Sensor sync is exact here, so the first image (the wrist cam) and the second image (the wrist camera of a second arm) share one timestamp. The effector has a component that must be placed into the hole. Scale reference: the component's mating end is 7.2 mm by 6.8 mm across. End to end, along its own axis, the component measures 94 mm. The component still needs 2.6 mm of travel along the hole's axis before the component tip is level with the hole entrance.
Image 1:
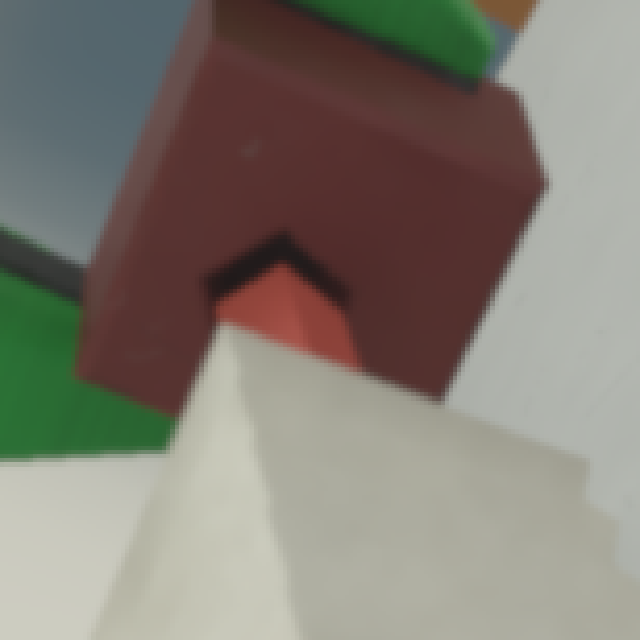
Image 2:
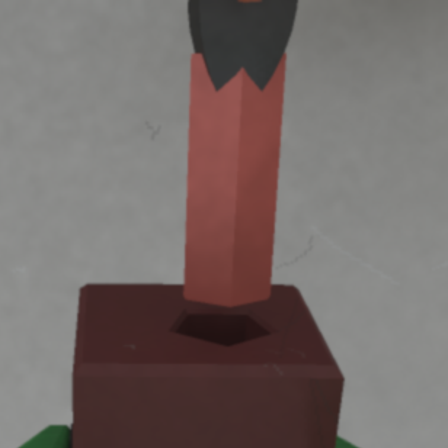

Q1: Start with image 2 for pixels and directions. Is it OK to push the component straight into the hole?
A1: Not yet. Tilt the component's tail end 4.9° to the near side, pivoting on its tip. Then push it straight in.

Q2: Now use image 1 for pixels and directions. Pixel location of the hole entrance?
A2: (275, 310)

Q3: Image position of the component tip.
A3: (276, 327)

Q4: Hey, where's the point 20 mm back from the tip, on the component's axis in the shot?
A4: (315, 469)

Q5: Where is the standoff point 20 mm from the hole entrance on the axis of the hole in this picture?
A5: (282, 439)

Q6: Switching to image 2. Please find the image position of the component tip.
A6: (225, 295)

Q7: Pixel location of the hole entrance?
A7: (221, 324)

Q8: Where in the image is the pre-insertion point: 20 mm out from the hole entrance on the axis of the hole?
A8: (238, 76)

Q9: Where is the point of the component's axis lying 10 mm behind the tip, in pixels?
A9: (231, 173)

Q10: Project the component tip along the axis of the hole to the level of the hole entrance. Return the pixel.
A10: (223, 324)

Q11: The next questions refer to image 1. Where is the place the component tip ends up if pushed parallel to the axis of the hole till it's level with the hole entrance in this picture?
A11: (275, 311)

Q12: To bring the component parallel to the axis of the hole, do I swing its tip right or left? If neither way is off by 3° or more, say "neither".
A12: right

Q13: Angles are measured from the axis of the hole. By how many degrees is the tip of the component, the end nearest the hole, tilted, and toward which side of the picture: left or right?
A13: 4.7° to the left

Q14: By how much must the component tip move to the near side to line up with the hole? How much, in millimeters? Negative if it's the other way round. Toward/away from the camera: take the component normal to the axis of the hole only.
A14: 0.1
